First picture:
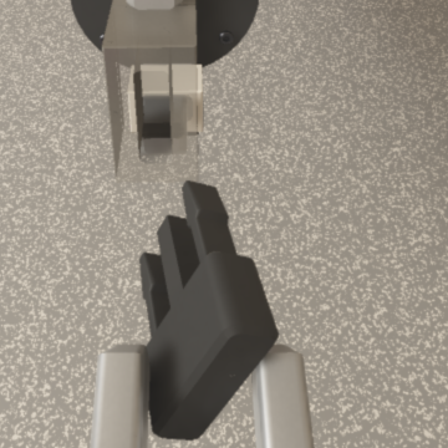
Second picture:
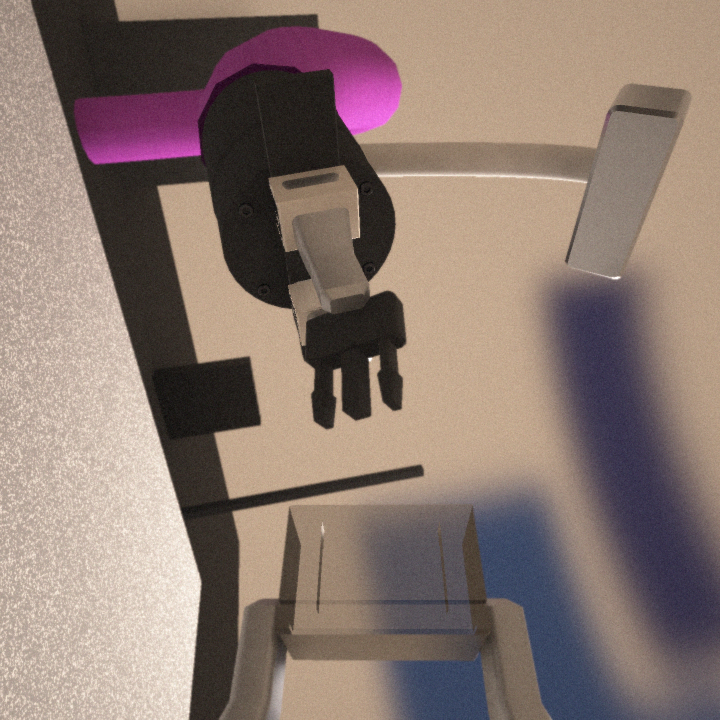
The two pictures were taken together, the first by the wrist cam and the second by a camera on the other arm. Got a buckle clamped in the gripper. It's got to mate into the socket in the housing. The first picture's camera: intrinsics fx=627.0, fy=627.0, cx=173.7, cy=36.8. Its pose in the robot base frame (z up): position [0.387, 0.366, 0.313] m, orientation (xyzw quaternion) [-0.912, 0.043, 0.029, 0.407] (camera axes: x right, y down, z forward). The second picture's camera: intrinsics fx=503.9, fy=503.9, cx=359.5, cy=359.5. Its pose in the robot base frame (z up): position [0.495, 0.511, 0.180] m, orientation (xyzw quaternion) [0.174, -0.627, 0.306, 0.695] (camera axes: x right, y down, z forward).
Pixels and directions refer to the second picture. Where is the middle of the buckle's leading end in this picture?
(357, 415)

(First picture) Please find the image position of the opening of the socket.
(153, 119)

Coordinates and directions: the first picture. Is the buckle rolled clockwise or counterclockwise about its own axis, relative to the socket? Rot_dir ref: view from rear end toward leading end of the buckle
clockwise

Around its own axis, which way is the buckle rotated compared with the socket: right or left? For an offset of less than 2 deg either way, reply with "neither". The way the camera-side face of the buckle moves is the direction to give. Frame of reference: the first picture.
right

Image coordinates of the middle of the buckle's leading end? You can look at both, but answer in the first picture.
(176, 224)

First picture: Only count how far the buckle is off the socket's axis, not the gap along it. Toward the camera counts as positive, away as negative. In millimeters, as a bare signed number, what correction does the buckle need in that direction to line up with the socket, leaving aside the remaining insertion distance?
5.4

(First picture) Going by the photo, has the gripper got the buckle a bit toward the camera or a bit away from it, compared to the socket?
A bit away from the camera, 5.4 mm.

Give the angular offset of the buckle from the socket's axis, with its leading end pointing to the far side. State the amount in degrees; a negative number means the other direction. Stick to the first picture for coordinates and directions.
-1

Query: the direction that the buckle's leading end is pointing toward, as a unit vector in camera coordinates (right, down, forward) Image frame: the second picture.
[0.03, 0.84, -0.54]

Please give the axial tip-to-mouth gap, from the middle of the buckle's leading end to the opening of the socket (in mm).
28.3 mm

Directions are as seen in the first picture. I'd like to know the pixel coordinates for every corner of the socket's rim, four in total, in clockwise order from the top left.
(132, 71), (168, 70), (172, 163), (139, 163)

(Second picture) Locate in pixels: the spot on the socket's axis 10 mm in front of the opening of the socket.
(380, 487)

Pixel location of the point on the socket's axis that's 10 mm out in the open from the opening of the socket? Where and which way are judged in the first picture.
(151, 145)

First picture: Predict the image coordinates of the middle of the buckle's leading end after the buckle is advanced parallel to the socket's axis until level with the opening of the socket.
(178, 138)

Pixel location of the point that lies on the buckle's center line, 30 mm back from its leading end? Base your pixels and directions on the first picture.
(207, 362)

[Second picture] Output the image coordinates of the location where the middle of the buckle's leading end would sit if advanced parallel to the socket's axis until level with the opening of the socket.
(355, 513)

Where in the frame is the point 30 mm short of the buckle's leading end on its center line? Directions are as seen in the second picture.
(353, 325)

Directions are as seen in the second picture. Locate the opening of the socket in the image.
(380, 525)

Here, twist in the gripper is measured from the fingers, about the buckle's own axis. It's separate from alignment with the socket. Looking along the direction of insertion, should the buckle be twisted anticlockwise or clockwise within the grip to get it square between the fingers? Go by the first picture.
anticlockwise

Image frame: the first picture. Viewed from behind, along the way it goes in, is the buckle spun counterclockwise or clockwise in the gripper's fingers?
clockwise

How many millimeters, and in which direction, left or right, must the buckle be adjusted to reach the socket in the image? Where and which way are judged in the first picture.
6.3 mm, left

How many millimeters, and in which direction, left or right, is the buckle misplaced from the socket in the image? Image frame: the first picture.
6.3 mm, right

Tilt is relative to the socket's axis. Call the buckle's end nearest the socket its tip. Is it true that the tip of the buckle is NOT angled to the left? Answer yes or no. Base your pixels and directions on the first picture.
no

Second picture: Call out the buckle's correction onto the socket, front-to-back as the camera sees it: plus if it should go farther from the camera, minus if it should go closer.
+5.8 mm

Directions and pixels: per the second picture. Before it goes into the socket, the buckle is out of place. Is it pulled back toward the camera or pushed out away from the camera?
Pulled back
